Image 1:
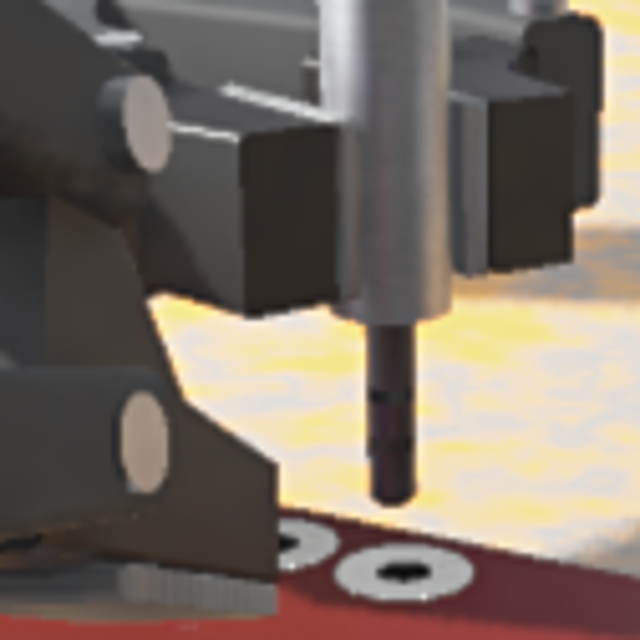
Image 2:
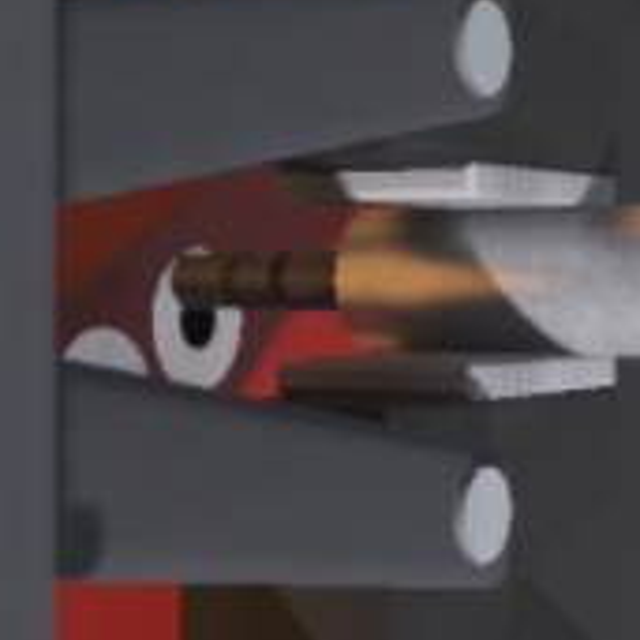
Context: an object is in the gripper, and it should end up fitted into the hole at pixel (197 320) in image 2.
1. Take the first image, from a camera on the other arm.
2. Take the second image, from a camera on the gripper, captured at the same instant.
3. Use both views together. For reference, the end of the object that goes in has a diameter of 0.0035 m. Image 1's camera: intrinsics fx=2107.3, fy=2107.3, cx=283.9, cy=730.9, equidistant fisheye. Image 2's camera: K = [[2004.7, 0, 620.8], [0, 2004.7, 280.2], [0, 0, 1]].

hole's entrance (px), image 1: (404, 572)
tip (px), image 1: (392, 501)
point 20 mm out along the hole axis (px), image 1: (400, 287)
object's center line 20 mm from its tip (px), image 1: (388, 222)
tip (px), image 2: (182, 280)
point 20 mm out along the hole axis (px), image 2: (466, 322)
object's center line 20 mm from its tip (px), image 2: (463, 280)
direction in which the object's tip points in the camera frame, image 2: [-0.91, 0.00, 0.42]
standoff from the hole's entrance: 3 mm
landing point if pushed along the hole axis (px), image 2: (144, 280)
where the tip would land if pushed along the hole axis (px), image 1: (393, 539)

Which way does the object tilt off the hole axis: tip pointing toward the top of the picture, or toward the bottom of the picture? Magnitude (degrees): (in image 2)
0.0°

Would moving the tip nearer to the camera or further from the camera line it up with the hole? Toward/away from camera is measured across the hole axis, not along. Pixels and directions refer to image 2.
further

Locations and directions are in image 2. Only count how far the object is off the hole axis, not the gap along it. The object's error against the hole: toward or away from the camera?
Toward

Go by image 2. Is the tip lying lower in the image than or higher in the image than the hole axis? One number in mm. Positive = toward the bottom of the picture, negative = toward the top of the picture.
-3

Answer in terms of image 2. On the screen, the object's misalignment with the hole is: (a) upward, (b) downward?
(a) upward
